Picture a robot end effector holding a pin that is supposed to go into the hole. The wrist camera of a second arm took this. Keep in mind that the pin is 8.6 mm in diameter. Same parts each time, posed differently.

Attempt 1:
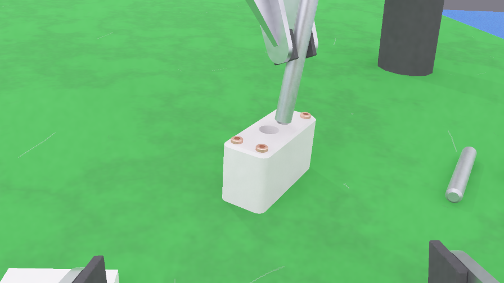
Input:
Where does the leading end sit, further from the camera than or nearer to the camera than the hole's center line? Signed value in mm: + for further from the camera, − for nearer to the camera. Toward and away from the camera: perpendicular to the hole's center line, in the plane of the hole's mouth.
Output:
-2.3
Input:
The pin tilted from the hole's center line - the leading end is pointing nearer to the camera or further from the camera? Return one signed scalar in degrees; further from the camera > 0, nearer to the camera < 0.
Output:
-7
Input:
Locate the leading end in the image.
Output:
(282, 122)
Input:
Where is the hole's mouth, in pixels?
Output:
(269, 129)
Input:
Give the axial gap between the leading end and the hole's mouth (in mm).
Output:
5.5

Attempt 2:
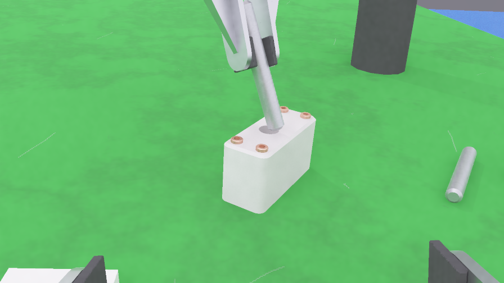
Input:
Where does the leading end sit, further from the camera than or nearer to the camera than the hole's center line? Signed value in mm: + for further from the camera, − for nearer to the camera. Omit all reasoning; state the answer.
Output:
-4.4
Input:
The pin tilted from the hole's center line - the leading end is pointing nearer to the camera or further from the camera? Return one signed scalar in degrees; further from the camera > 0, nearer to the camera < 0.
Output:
-8
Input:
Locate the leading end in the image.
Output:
(276, 128)
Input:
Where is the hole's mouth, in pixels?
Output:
(269, 129)
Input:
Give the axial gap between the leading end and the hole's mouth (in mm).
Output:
2.8

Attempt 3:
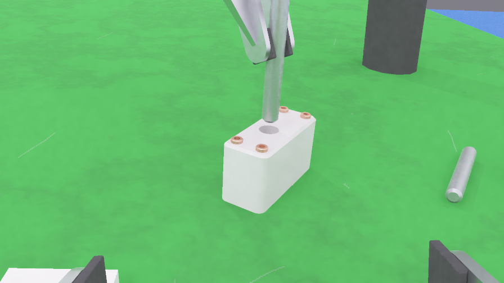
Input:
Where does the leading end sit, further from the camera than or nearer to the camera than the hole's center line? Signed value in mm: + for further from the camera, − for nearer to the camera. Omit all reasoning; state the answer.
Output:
0.0
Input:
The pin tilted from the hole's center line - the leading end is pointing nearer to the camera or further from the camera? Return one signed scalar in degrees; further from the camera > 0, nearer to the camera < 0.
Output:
0
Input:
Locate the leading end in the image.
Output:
(269, 120)
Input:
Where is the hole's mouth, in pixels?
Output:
(269, 129)
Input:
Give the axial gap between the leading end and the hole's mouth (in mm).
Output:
5.1

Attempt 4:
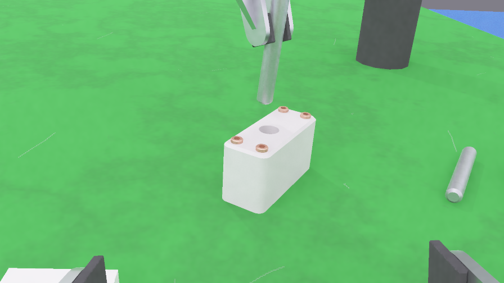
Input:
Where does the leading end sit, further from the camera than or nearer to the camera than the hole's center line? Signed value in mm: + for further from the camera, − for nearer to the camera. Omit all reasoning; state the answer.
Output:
12.8
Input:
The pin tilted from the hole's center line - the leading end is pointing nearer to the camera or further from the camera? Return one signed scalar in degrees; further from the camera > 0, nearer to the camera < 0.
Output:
1
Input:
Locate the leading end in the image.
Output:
(264, 102)
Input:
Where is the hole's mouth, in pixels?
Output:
(269, 129)
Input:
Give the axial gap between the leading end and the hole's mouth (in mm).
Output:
9.8

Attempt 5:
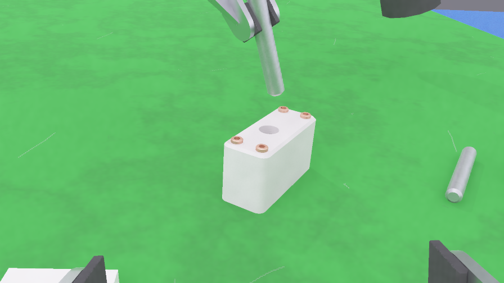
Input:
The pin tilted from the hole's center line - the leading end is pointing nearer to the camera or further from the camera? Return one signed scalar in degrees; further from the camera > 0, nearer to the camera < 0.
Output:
7
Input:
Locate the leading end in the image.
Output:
(276, 93)
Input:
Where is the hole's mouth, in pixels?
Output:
(269, 129)
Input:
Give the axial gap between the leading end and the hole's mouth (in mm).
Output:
19.9

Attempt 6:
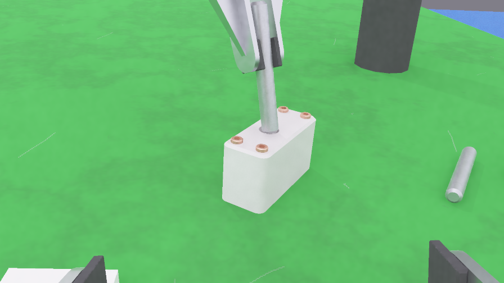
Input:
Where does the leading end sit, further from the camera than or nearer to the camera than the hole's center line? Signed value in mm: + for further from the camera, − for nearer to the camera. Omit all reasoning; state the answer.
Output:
-4.4
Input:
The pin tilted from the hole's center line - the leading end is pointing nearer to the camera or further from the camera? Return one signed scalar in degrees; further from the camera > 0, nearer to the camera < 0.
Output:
-8
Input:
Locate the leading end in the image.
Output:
(270, 132)
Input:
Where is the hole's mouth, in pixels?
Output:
(269, 129)
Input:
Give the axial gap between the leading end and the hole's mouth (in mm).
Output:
0.8

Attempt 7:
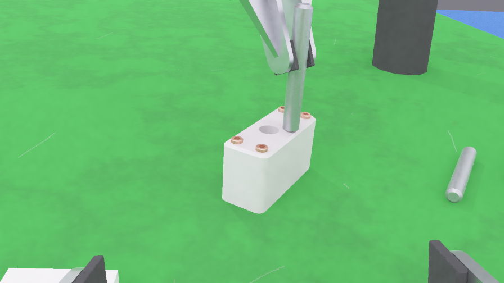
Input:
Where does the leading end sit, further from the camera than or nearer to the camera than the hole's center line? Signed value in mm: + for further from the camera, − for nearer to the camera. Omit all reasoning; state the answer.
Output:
1.4
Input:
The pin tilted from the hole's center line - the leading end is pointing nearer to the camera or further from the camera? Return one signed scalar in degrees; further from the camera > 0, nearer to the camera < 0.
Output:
0
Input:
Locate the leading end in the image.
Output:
(290, 130)
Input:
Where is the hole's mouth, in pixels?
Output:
(269, 129)
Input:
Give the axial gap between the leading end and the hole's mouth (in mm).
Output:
0.2

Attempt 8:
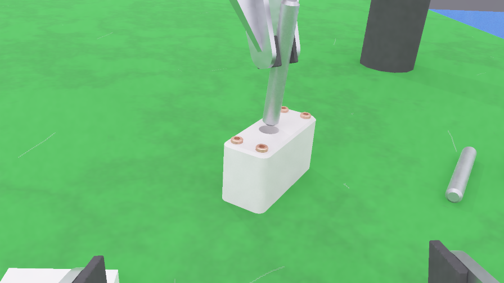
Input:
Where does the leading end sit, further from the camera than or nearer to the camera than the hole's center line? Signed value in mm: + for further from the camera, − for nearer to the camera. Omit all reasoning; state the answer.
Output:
2.2
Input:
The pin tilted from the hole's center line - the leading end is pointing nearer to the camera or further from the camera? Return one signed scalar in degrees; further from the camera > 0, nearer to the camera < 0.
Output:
5
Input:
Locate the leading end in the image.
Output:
(270, 123)
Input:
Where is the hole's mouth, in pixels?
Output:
(269, 129)
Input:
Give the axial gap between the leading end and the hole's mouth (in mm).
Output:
2.6
